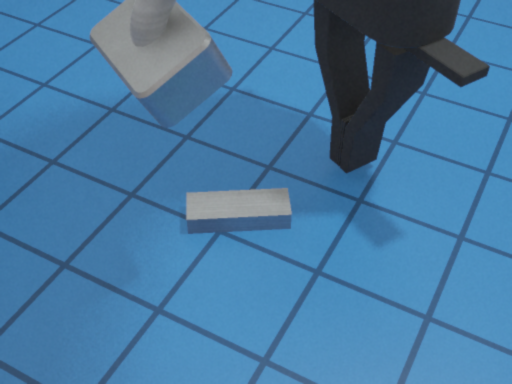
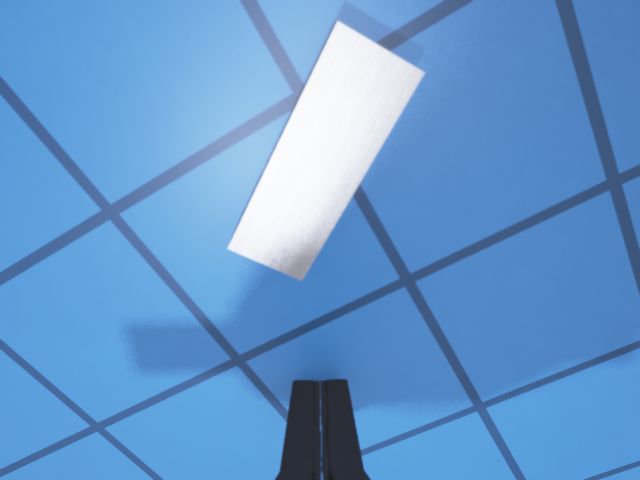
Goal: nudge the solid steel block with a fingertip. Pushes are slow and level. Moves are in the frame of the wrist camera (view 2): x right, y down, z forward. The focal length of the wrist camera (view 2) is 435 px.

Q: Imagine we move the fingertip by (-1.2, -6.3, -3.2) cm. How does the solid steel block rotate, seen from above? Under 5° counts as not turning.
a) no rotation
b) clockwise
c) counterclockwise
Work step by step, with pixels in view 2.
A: The push goes from (320, 407) to (273, 198).
In view 2, it goes mostly up.
The center of mass is at (317, 161).
The push's line passes left of the center of mass.
Pushing up, left of the center of mass, turns it clockwise.
Answer: b
